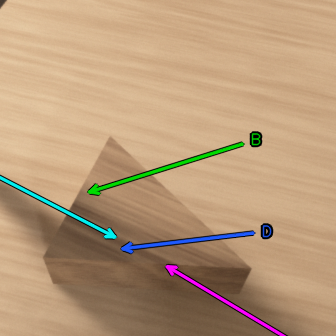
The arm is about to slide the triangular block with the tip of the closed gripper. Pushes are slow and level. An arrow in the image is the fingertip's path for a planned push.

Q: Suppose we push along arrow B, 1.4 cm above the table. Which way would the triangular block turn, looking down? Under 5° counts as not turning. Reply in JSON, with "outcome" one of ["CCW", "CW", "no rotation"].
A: {"outcome": "CCW"}
